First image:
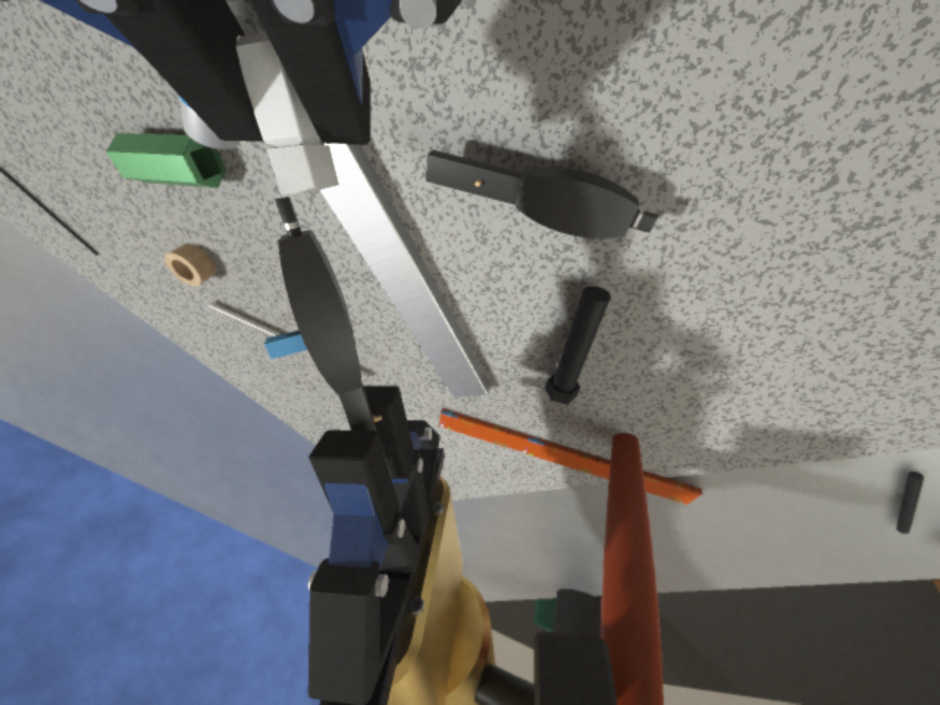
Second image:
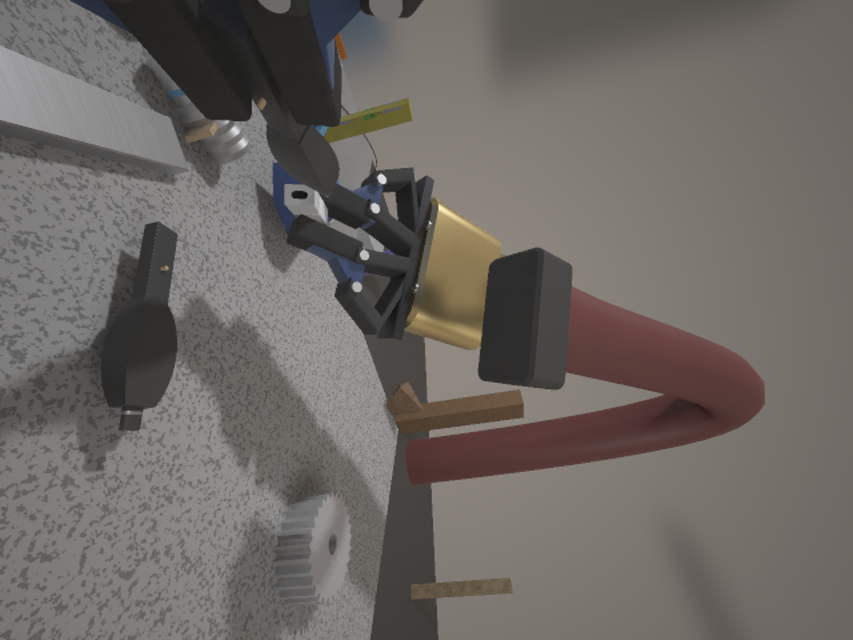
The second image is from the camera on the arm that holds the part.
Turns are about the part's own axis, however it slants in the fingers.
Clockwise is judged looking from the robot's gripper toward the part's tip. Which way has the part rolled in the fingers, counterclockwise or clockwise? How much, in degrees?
27 deg clockwise
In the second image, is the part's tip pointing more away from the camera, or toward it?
Away
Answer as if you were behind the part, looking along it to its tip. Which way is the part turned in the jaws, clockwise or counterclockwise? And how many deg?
27 deg clockwise
